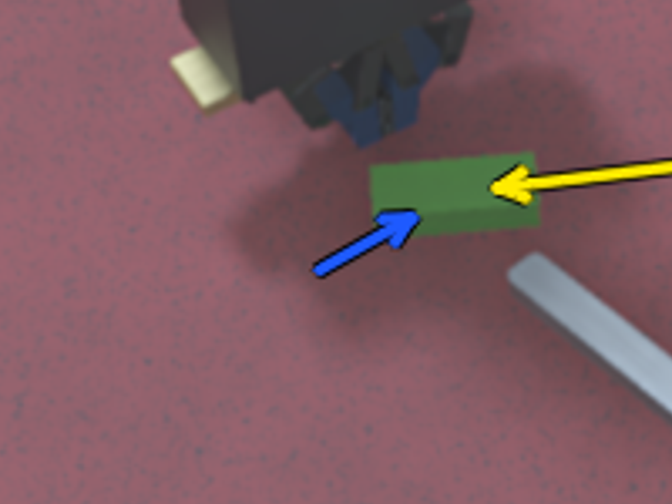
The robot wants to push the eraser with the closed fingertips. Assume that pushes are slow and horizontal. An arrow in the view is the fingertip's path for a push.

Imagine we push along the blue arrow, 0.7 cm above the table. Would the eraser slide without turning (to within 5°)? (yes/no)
no
